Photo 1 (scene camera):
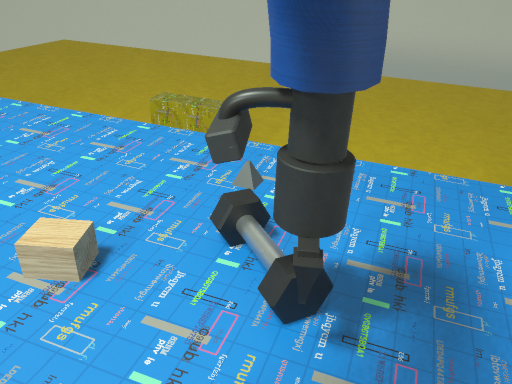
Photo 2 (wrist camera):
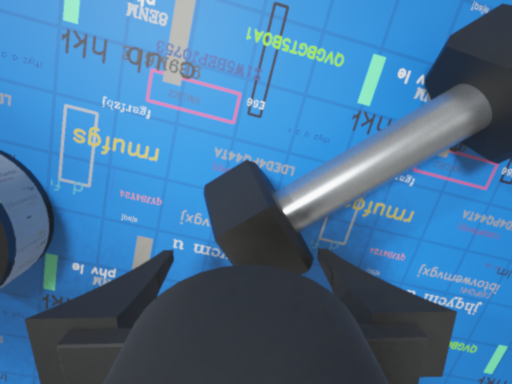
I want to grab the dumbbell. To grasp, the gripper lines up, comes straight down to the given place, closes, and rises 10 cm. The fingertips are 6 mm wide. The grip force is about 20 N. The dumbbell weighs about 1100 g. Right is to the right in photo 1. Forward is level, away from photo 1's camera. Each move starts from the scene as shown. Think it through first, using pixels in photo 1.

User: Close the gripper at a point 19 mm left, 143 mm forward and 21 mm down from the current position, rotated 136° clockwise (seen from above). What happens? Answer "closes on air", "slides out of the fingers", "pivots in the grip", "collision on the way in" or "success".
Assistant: Open fingertips: [257, 200] and [291, 223]
Their height above the table: 28 mm
Way in: clear.
Between the pads: nothing. They close 4 mm to the side of it.
Answer: closes on air

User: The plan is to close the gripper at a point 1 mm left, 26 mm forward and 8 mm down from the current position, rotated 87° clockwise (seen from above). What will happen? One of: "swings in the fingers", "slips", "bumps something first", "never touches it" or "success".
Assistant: Open fingertips: [264, 262] and [332, 266]
Their height above the table: 41 mm
Way in: clear.
The fingers overlap it by 17 mm from their tips.
They meet a corner or a slope.
That's too steep for friction to hold.
Answer: slips
